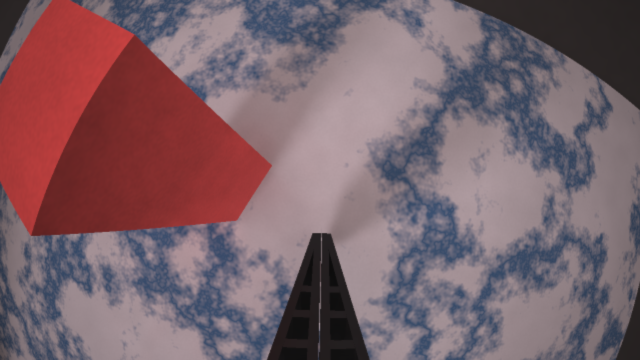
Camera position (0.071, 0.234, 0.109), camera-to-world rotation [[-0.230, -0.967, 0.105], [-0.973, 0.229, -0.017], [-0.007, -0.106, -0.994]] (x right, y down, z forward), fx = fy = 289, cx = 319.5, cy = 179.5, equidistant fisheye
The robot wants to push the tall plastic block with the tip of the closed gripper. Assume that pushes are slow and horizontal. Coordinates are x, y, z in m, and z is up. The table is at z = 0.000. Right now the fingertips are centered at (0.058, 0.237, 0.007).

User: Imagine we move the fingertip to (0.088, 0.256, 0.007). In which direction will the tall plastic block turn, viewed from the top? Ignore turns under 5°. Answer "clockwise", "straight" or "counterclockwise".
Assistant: counterclockwise

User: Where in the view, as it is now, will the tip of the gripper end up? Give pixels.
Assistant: (249, 176)
